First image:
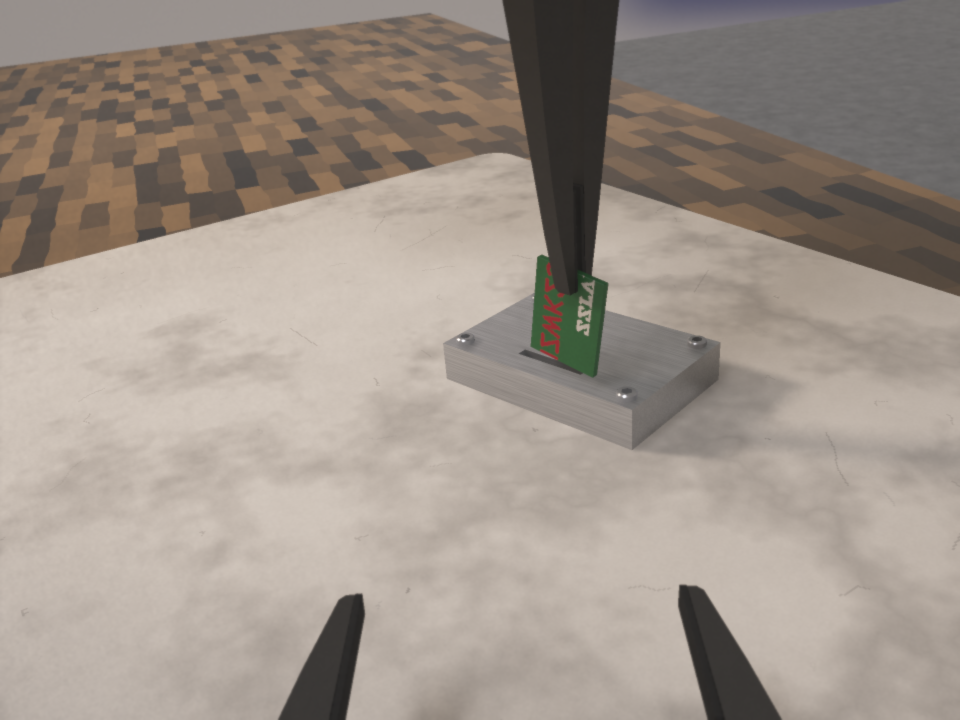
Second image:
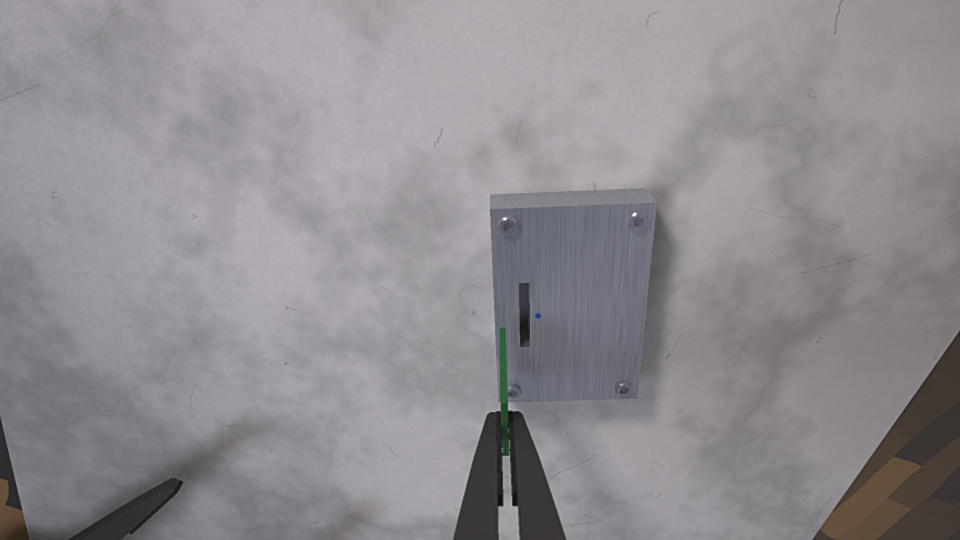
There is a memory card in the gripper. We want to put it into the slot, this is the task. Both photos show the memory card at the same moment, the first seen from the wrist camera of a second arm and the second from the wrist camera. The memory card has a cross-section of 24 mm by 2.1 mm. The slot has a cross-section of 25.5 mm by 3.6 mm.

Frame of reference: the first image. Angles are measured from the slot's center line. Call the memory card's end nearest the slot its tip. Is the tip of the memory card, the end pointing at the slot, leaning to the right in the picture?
No

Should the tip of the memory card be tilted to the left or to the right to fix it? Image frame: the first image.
The tip should be tilted to the right.

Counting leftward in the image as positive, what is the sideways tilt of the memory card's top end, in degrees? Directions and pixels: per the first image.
-6°

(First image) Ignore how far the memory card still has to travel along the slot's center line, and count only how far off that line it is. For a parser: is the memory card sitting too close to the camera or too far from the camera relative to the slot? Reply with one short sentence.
It is too close to the camera.

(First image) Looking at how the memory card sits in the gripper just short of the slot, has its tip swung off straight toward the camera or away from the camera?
Its tip has swung 6° away from the camera.

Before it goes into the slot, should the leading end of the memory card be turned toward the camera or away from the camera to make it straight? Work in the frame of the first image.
toward

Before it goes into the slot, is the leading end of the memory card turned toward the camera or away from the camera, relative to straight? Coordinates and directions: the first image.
away

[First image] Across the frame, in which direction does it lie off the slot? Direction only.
right

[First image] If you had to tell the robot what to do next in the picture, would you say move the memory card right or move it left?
I'd say move it left.

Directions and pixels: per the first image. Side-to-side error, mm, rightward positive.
3.4 mm
